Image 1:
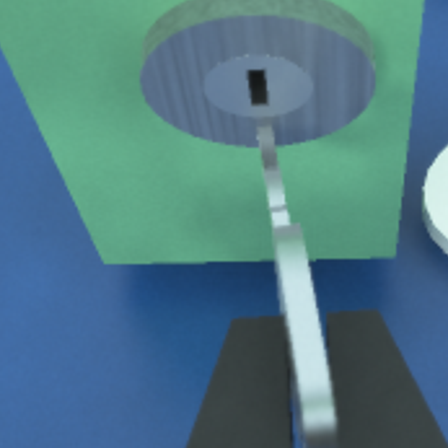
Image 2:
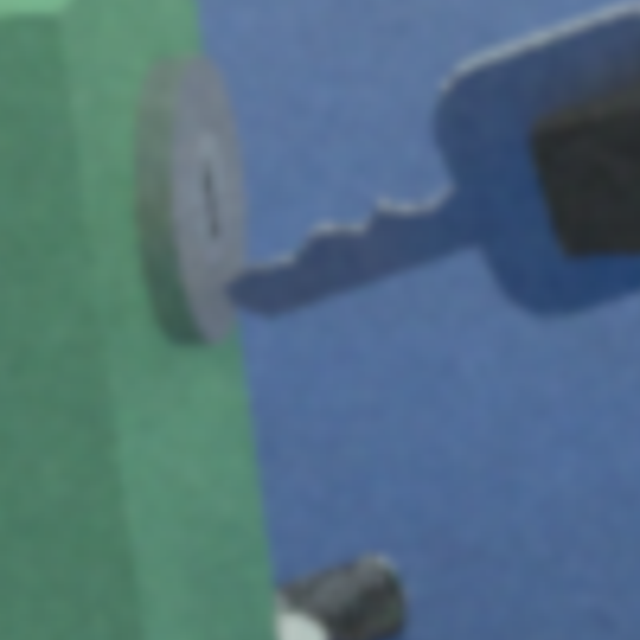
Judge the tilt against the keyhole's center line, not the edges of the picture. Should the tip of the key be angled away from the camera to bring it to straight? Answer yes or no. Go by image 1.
no
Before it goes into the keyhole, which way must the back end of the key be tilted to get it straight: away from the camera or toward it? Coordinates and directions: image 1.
The back end must be tilted 15.8° away from the camera.
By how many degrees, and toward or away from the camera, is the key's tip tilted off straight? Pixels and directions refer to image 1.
15.8 degrees, away from the camera.
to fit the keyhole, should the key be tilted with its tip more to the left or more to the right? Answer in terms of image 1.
right
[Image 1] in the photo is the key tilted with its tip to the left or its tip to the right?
left
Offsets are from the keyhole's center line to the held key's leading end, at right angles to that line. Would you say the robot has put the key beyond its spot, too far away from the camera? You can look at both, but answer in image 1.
Yes
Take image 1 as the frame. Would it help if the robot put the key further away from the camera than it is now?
No
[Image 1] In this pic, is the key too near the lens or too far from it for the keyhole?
Too far
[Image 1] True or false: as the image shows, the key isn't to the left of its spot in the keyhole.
True
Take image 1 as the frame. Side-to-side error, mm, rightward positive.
0.9 mm
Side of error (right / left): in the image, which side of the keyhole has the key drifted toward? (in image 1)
Right
